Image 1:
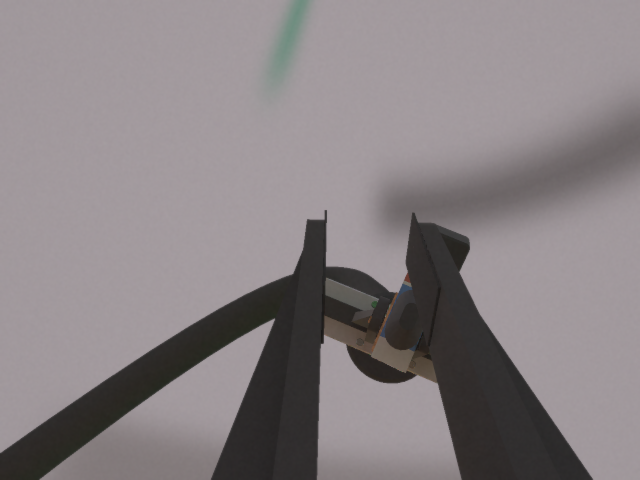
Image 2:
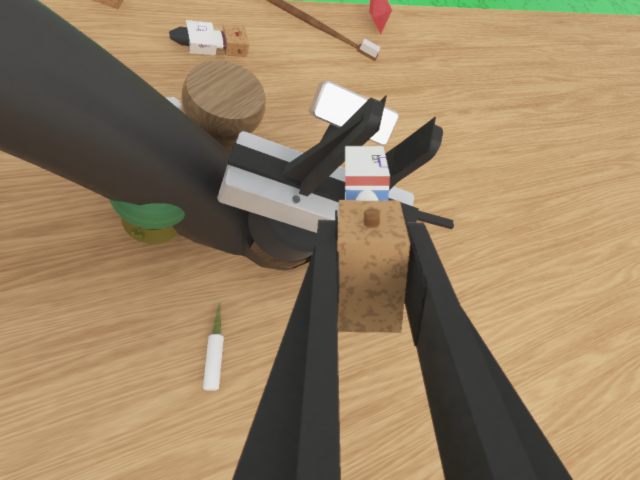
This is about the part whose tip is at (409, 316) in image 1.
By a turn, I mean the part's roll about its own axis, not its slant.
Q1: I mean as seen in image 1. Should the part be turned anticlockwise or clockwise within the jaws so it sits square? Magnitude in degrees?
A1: 2° anticlockwise
